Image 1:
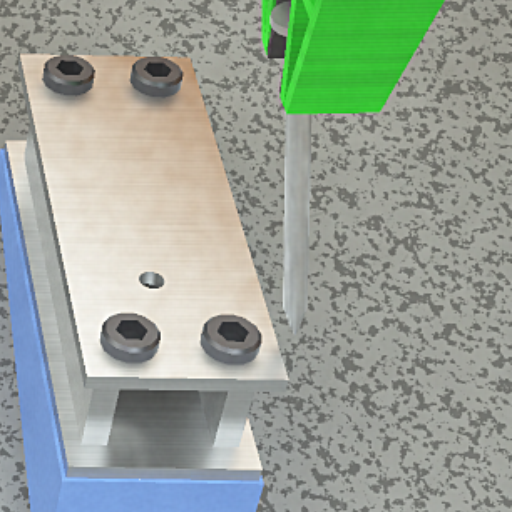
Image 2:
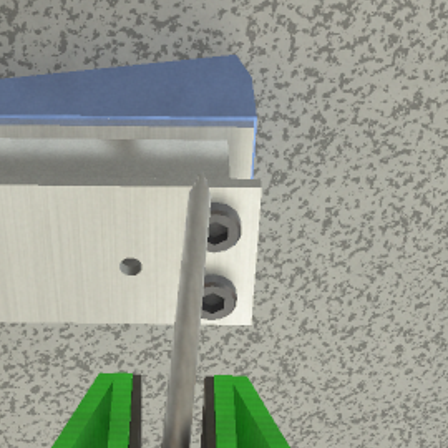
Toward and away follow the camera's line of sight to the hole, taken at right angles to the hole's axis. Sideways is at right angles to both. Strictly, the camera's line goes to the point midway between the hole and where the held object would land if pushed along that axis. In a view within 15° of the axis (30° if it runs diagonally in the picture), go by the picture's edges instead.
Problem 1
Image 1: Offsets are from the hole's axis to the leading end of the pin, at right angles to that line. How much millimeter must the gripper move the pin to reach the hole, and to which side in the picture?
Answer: 16.8 mm to the left
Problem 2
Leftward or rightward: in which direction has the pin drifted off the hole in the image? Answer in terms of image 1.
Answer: Rightward
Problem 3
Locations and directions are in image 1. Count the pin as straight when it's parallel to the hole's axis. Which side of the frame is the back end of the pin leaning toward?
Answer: Left
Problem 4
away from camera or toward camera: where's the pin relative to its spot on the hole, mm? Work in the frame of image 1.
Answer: toward camera, 3.2 mm
